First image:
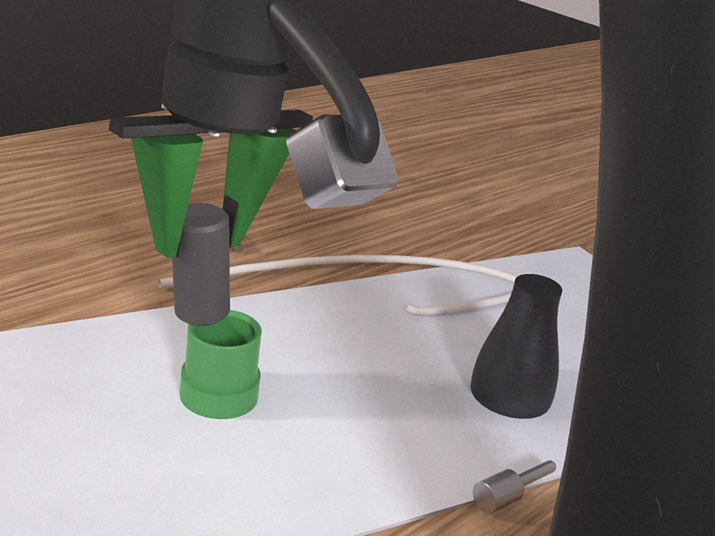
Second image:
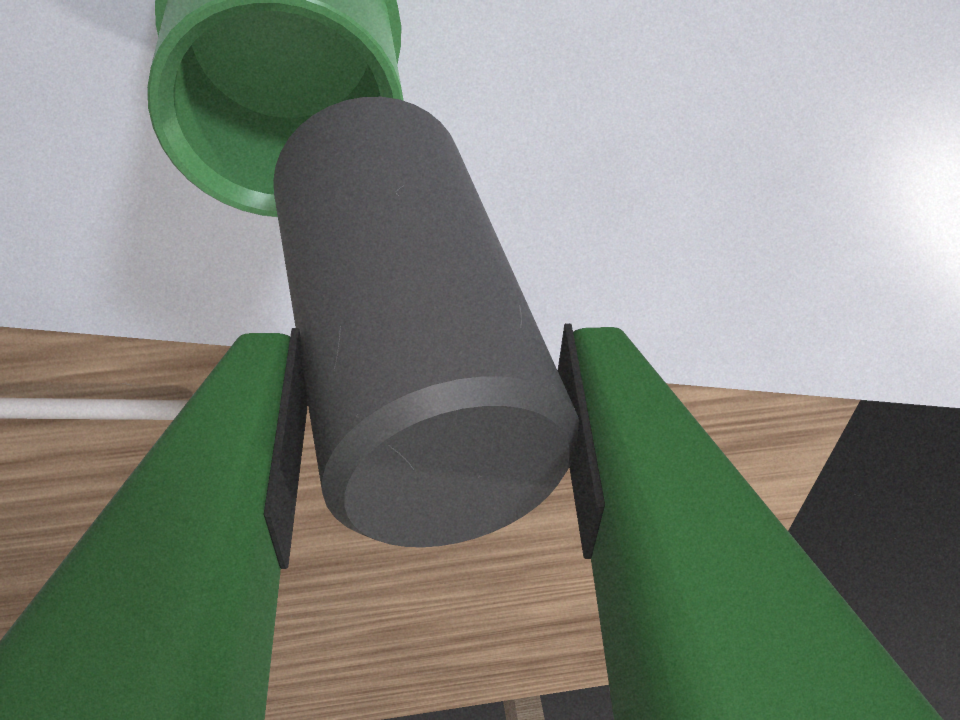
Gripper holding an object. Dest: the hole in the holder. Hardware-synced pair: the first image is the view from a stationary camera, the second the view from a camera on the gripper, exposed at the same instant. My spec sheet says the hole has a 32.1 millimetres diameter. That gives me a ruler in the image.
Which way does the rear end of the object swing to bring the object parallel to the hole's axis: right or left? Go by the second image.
Left
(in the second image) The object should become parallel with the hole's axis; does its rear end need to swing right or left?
Left
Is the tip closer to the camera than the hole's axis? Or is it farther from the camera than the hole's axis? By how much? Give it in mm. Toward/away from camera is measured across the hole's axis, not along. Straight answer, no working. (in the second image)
3.1 mm farther
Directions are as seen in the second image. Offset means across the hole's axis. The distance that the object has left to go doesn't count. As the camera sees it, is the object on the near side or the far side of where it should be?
the far side
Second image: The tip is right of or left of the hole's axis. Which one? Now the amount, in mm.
12.9 mm right
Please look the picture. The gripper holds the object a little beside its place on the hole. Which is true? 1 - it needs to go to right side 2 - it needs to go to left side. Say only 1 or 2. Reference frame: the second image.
2
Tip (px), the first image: (202, 312)
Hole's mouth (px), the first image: (225, 327)
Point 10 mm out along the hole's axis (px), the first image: (226, 311)
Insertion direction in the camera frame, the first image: [-0.14, 0.88, 0.46]
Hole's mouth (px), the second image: (280, 117)
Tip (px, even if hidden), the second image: (367, 176)
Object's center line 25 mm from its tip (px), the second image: (399, 281)
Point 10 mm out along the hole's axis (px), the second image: (279, 153)
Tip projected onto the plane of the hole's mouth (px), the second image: (363, 135)
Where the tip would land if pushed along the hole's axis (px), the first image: (201, 331)
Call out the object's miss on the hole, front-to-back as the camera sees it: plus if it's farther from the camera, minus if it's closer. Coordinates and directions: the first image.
-4.8 mm
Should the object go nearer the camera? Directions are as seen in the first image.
No
